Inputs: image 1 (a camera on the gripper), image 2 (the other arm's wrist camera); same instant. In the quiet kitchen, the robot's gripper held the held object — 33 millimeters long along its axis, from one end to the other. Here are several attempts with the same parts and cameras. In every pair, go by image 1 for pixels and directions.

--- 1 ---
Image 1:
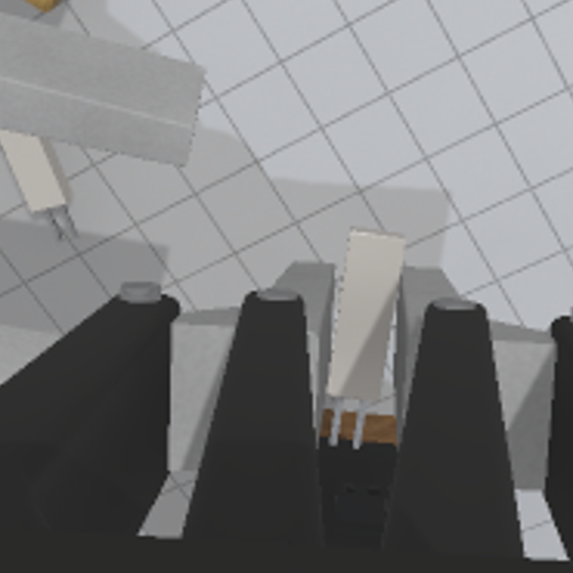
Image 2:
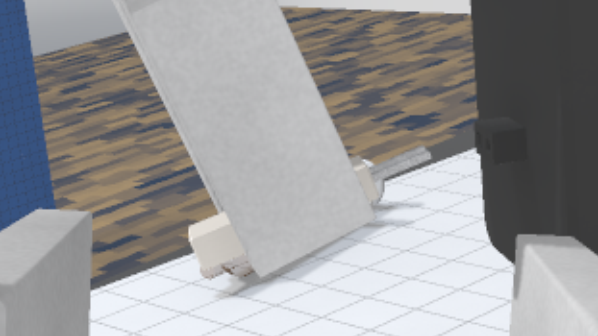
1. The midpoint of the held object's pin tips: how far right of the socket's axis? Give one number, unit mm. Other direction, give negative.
-3

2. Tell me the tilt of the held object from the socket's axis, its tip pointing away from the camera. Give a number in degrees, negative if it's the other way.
-16

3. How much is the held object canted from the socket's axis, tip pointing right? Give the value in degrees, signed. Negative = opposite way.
-6

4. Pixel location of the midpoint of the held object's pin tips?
(344, 445)

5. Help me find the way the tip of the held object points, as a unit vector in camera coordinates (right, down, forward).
[-0.15, 0.96, 0.22]

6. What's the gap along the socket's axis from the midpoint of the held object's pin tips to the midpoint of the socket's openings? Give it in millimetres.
9 mm

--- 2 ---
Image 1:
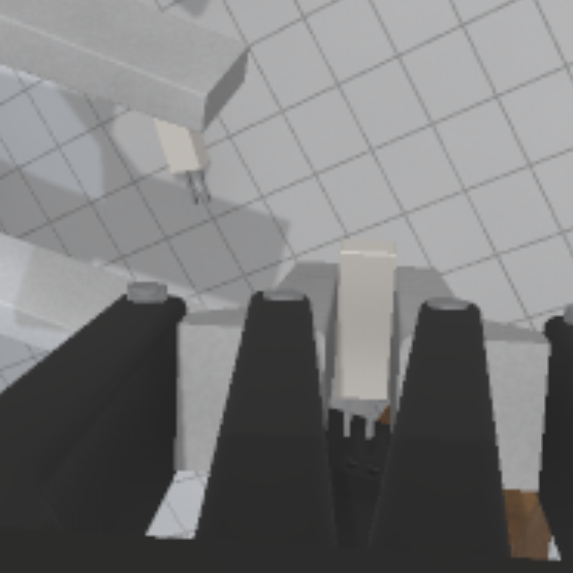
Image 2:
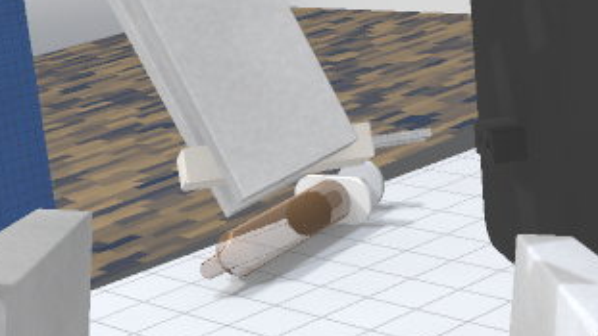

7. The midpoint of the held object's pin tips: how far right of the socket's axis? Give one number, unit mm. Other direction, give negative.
-1

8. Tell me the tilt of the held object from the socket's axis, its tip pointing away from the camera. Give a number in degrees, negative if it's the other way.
0

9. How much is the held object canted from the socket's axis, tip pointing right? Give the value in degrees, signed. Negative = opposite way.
0

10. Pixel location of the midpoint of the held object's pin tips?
(357, 435)

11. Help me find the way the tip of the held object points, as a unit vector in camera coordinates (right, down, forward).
[-0.04, 0.87, 0.48]

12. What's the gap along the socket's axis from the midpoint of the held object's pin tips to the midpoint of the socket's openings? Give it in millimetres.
8 mm
